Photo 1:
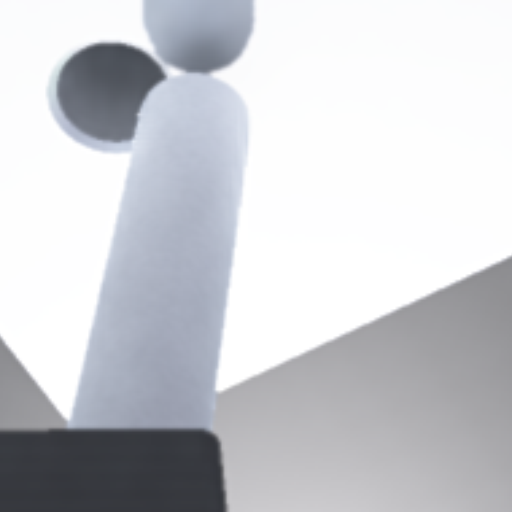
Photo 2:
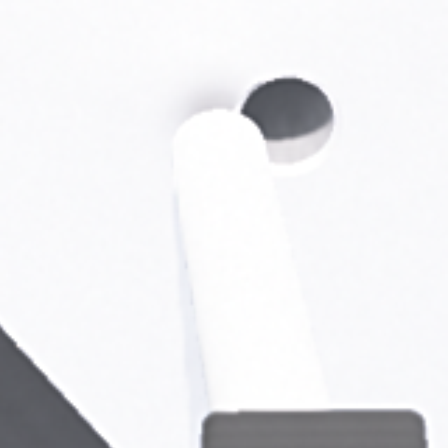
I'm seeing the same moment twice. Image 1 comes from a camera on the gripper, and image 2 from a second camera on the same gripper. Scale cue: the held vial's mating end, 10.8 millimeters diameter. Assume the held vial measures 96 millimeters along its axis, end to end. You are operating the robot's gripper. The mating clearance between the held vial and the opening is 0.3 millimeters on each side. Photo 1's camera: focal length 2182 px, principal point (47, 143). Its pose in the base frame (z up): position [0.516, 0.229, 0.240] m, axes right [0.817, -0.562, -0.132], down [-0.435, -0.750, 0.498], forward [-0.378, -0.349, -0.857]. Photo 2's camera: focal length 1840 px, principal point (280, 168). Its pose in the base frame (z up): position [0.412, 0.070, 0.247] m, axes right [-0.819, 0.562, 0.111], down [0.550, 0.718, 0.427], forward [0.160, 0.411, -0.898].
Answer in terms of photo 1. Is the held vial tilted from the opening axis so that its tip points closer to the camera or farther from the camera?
farther

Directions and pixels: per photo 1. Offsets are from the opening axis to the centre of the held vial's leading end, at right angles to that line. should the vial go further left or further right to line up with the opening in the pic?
further left

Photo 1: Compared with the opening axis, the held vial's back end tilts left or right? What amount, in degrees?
left, 1 degree

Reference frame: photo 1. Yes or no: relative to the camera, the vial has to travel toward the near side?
No

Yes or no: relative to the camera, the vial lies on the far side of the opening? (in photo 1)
No
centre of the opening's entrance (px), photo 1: (112, 96)
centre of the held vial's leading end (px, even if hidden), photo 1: (196, 119)
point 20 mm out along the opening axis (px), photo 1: (88, 203)
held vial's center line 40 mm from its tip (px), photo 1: (154, 347)
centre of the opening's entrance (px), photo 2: (287, 124)
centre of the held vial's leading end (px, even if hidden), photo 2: (216, 149)
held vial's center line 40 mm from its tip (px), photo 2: (256, 341)
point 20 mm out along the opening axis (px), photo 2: (308, 201)
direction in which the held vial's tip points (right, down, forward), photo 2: [-0.12, -0.46, 0.88]
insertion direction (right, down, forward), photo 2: [-0.11, -0.43, 0.90]
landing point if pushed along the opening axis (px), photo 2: (213, 133)
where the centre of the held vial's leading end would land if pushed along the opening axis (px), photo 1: (199, 96)
